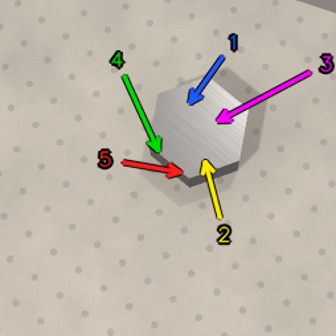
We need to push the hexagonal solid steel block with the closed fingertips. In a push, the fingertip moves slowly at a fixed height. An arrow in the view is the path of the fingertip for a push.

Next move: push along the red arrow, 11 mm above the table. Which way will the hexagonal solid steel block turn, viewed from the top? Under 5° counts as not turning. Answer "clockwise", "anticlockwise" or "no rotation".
anticlockwise

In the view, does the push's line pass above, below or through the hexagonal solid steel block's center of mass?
Below it

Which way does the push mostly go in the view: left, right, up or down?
right

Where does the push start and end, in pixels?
From (124, 162) to (179, 172)
